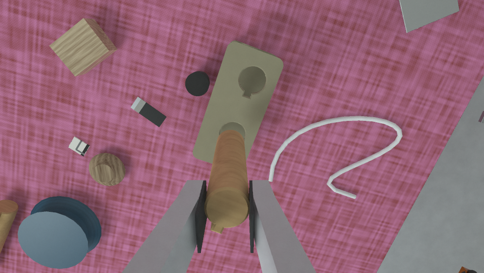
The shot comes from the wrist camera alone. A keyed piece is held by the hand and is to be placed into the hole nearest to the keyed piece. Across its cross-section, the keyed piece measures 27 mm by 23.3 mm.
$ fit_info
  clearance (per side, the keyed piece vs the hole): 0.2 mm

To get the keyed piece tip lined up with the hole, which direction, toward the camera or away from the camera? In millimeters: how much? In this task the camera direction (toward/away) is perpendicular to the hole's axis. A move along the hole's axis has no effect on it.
away, 1.8 mm
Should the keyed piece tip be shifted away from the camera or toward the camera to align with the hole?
away
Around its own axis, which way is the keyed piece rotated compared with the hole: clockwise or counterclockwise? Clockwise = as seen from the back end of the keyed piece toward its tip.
clockwise
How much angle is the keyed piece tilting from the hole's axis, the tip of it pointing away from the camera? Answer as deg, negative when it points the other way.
2
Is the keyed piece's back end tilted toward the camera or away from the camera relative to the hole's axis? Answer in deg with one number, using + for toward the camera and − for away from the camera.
2
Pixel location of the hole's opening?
(232, 134)
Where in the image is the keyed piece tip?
(230, 142)
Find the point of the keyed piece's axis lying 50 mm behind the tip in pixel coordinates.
(229, 165)
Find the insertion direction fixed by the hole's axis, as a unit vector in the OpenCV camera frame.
[-0.01, -0.33, 0.94]
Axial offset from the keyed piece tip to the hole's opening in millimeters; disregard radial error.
Can't tell exactly from this far: probably 2 to 31 mm. A closer look would settle it.
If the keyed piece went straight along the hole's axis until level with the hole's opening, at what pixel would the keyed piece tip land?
(231, 132)
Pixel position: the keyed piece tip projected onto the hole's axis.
(232, 144)
